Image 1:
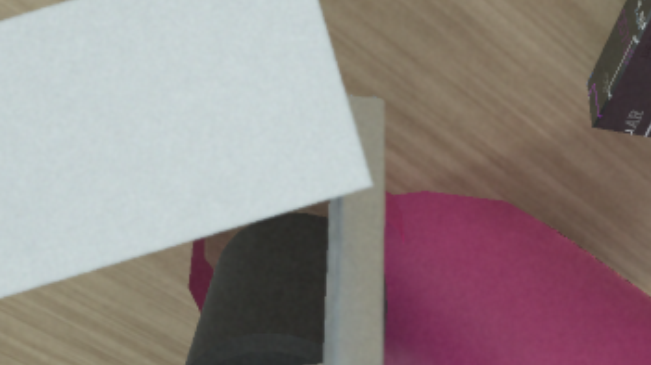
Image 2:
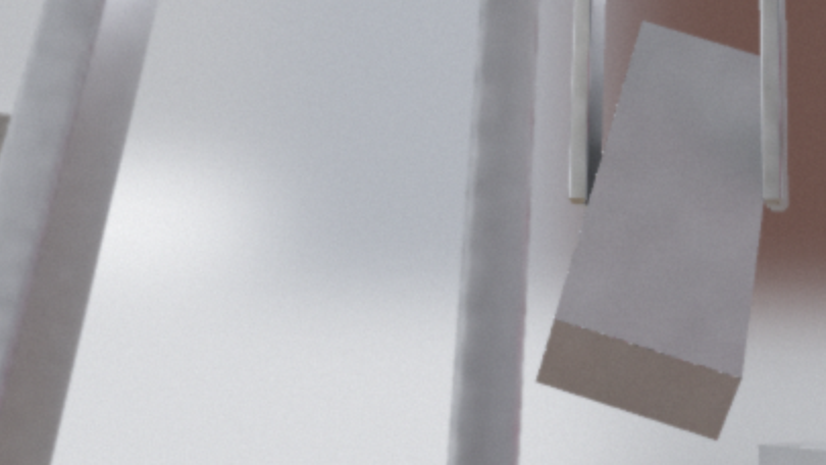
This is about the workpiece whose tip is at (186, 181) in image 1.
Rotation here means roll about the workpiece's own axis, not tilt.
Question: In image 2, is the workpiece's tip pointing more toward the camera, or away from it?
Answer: Toward
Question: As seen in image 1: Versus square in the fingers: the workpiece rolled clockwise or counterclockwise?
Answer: Counterclockwise
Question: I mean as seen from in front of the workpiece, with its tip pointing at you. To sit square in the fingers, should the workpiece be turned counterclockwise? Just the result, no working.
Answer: Yes
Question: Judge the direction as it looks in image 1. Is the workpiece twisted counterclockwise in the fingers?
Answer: Yes
